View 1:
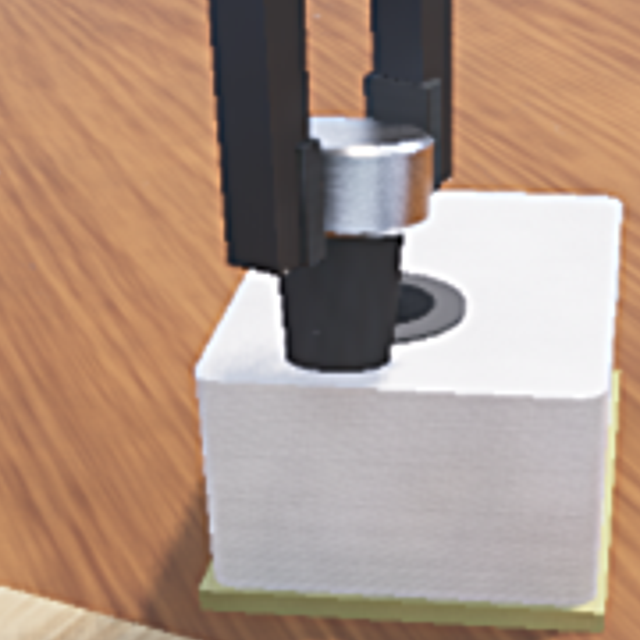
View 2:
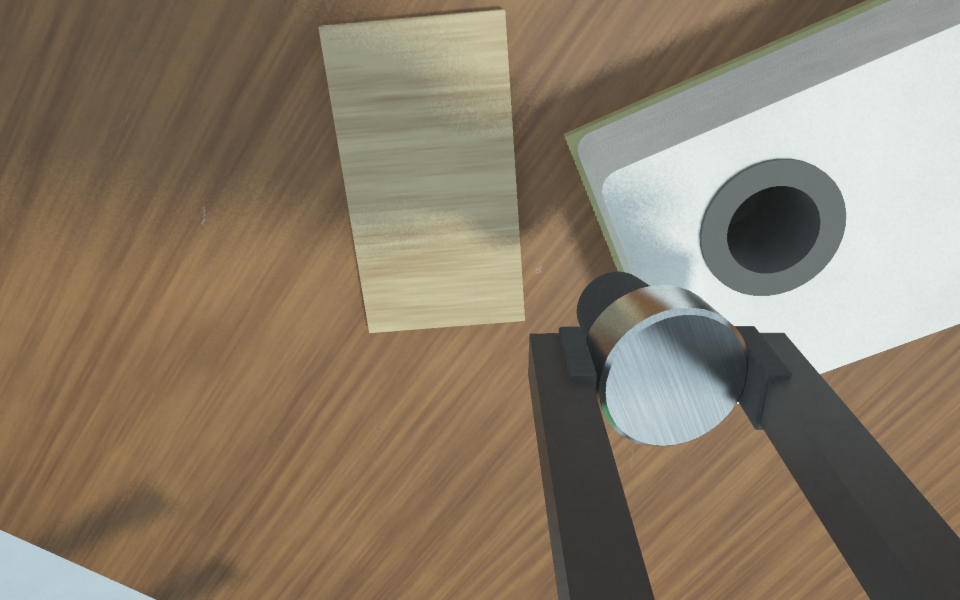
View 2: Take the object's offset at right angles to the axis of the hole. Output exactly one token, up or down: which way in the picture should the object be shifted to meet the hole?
up
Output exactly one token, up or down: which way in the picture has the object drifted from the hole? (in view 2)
down
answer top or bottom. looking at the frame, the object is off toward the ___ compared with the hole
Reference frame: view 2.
bottom
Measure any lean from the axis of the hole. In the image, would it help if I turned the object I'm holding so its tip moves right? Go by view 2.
Yes
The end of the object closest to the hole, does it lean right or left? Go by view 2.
It leans left.
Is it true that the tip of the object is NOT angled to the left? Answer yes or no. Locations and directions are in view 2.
no
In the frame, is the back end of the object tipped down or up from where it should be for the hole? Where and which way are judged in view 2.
up
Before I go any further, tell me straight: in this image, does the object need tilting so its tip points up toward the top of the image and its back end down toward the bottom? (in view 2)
Yes
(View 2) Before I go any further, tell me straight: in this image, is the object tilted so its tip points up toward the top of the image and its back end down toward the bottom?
No
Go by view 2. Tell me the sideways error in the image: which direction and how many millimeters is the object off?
Left, 38.4 mm
